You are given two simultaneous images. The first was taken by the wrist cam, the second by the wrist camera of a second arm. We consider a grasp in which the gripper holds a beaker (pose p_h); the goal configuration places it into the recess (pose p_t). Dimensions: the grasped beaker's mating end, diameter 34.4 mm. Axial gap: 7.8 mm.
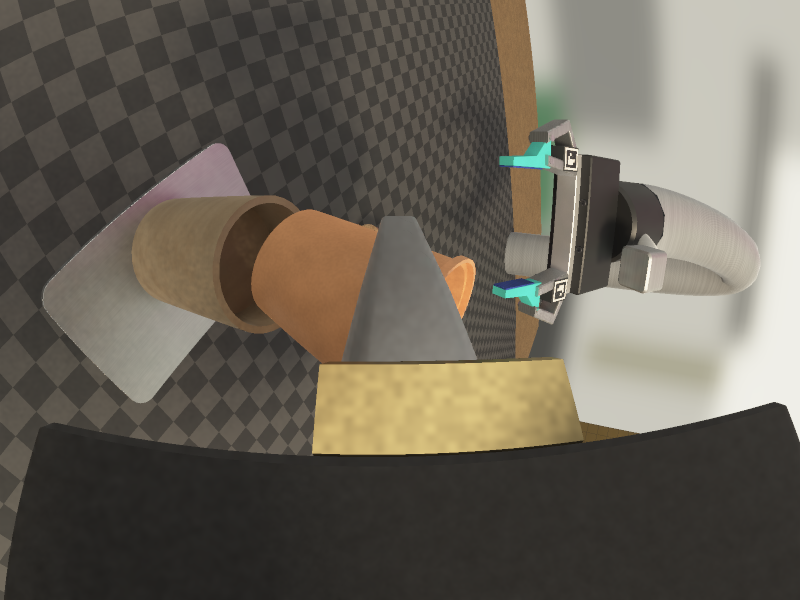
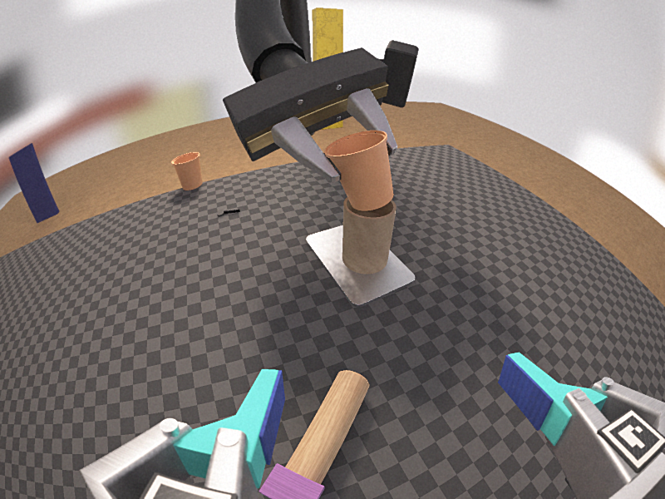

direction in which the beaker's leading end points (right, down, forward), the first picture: [-0.82, -0.45, 0.35]

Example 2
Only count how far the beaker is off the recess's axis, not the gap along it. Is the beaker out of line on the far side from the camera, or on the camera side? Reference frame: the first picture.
On the far side from the camera, 3.1 mm.

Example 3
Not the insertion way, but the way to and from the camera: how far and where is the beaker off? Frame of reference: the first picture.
3.1 mm too far from the camera

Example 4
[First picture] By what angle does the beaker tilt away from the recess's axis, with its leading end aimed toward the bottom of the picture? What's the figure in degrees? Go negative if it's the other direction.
-17
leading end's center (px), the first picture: (294, 263)

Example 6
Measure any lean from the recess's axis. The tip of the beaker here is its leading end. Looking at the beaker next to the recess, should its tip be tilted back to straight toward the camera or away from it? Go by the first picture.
Its tip should be tilted back away from the camera.
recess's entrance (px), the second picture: (370, 204)
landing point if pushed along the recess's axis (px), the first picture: (277, 260)
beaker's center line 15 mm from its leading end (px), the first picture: (331, 285)
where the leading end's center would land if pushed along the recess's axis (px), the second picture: (371, 206)
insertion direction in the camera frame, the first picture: [-0.87, -0.16, 0.47]
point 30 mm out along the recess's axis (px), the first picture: (346, 277)
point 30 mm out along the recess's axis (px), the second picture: (372, 170)
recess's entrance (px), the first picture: (269, 265)
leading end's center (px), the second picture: (372, 198)
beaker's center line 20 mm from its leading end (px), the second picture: (365, 175)

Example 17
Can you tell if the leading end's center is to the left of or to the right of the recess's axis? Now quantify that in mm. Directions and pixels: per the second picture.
1.2 mm right

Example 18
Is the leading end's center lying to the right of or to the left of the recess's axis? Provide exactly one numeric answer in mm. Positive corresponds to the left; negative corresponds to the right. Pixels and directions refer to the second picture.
-1.2
